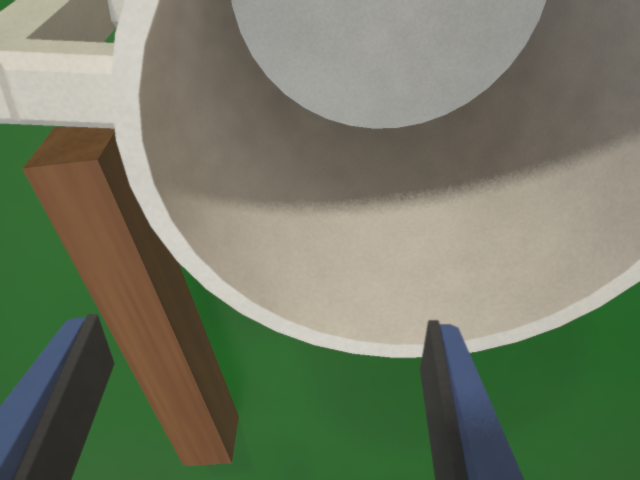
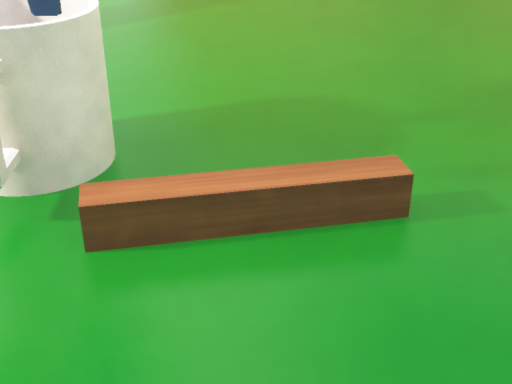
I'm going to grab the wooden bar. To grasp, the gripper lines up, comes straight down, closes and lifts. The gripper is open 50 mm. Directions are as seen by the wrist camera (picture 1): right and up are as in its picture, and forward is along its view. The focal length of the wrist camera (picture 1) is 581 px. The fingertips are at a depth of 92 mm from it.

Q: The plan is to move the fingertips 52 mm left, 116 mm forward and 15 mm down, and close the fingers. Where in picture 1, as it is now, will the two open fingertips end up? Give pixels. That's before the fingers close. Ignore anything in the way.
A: (81, 324) and (220, 327)

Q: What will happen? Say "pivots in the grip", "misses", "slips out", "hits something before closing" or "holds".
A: holds

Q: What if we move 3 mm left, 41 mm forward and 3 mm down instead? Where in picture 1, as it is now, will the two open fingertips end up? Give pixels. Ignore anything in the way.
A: (160, 322) and (378, 326)

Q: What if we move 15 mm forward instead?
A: (137, 324) and (408, 329)

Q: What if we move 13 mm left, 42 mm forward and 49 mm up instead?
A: (118, 98) and (334, 100)
